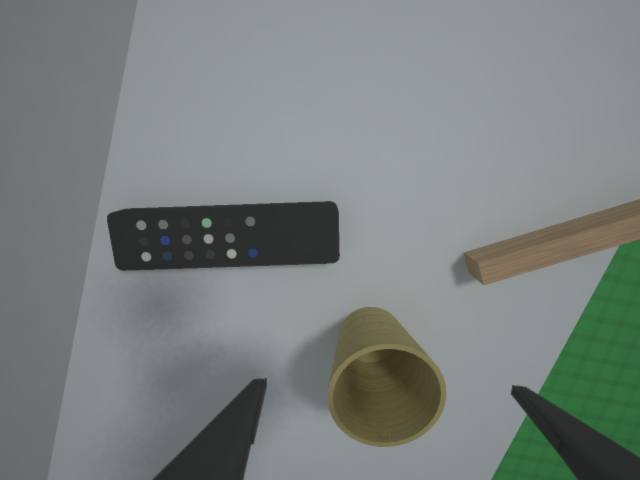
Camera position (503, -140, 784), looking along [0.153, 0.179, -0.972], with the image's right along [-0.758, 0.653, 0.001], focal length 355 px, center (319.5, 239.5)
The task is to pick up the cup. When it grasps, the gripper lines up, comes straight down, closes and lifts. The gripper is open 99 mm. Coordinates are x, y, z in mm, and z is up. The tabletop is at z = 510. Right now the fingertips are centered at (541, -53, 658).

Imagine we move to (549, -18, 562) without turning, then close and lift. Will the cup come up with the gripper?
No.

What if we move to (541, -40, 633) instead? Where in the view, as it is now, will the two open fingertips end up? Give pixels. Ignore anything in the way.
(292, 367) and (498, 372)

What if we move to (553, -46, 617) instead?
(269, 355) and (457, 361)

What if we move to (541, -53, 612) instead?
(279, 328) and (466, 333)
